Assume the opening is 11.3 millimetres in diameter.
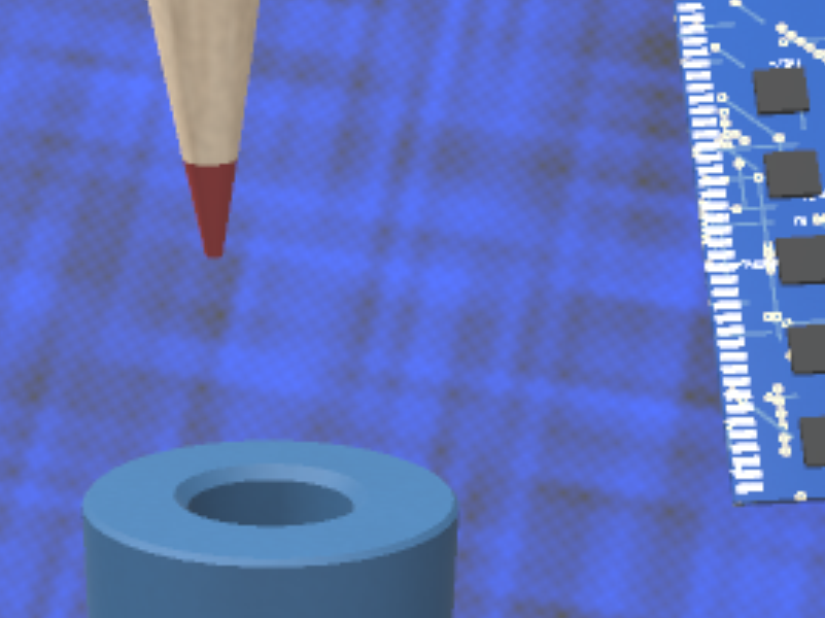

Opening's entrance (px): (270, 493)
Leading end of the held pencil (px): (214, 255)
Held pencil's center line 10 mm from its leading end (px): (207, 81)
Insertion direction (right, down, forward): [0.00, 0.90, 0.44]
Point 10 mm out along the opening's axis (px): (271, 345)
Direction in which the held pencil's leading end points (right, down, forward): [0.01, 0.82, 0.58]
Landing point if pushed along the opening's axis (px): (217, 516)
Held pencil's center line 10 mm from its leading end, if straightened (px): (211, 77)

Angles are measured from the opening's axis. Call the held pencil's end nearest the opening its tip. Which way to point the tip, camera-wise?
Toward the camera.

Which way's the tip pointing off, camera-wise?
Away from the camera.

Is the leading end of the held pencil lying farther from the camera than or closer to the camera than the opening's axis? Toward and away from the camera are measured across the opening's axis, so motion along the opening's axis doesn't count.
Closer
